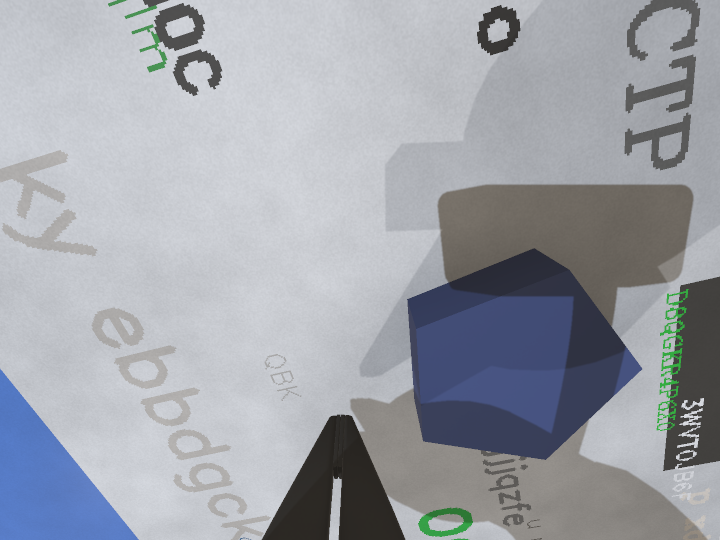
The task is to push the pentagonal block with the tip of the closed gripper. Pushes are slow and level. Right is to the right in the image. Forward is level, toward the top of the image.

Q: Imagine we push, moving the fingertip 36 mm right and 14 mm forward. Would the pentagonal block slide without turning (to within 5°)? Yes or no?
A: Yes
